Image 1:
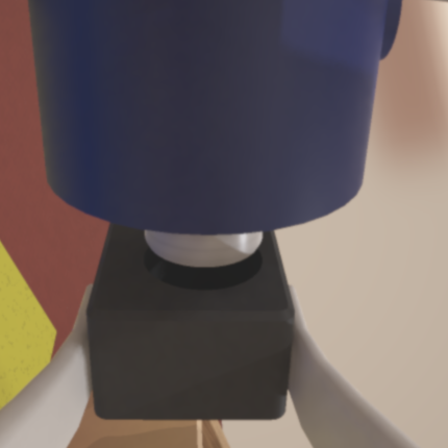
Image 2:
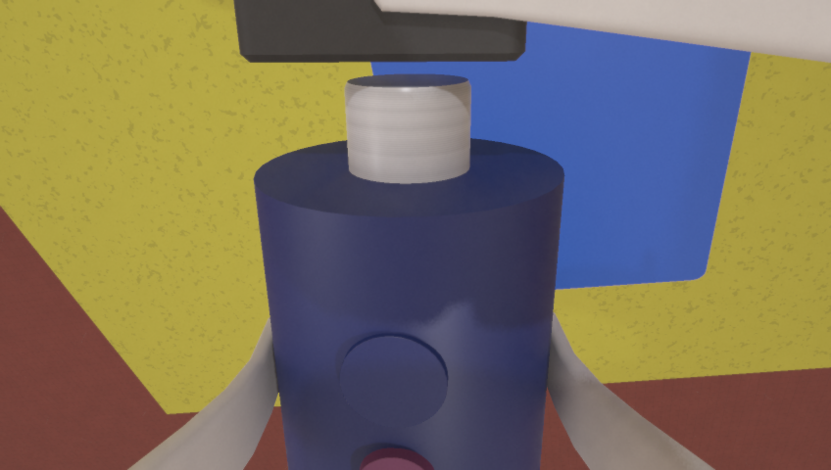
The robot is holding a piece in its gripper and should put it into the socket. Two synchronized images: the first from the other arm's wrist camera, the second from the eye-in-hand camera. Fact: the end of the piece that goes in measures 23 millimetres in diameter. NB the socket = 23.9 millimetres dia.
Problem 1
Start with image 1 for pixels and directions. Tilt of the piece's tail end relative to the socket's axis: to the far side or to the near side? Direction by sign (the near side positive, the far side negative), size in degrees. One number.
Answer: 0

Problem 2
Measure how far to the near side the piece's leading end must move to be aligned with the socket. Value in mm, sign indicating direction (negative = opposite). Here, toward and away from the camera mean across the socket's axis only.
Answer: 0.0
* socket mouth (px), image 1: (203, 257)
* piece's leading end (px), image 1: (203, 238)
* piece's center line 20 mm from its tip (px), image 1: (204, 142)
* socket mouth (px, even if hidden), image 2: (407, 54)
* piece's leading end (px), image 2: (407, 80)
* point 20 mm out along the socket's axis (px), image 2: (409, 164)
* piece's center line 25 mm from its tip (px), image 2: (410, 210)
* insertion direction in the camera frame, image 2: [-0.01, -0.93, -0.37]
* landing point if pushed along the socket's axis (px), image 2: (407, 54)
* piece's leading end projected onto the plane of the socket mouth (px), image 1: (203, 257)
